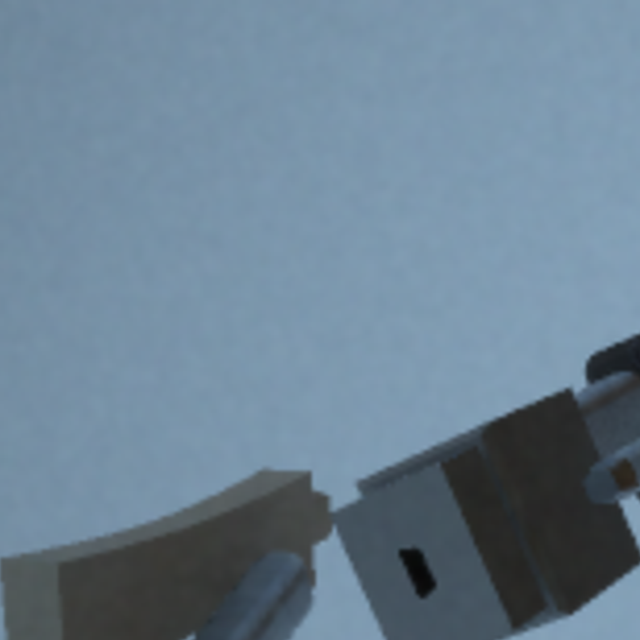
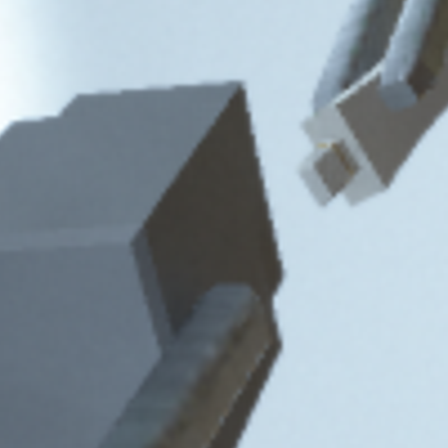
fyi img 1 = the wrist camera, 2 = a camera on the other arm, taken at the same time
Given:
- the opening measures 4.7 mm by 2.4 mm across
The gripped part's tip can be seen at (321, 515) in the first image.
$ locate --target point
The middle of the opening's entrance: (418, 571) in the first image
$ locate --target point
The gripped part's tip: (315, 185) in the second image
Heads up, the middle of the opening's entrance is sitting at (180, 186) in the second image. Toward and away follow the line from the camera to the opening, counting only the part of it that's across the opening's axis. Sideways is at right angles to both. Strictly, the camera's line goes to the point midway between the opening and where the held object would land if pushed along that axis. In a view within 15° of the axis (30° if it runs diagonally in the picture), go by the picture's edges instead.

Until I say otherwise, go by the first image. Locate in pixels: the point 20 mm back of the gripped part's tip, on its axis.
(184, 572)
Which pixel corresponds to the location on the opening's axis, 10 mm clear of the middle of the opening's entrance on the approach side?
(354, 609)
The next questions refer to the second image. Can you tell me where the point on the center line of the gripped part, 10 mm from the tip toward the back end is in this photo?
(365, 134)
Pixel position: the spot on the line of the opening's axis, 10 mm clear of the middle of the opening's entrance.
(221, 126)
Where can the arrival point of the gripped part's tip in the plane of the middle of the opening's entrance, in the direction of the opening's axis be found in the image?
(264, 279)
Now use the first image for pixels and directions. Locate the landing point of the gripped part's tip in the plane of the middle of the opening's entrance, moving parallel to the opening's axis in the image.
(424, 467)
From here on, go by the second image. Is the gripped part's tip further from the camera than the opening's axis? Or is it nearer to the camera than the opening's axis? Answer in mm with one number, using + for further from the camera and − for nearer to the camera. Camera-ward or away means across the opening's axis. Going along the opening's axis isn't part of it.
2.9
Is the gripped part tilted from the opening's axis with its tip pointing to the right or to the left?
left
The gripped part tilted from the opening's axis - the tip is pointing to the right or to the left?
left
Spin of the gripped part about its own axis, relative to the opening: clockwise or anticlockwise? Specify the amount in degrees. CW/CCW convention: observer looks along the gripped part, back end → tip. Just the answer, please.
25° clockwise
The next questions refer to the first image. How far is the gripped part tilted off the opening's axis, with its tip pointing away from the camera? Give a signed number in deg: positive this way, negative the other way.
11
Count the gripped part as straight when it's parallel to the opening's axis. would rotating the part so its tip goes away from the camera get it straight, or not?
no
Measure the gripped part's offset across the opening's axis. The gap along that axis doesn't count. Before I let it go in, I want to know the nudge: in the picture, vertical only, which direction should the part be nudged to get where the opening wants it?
Down
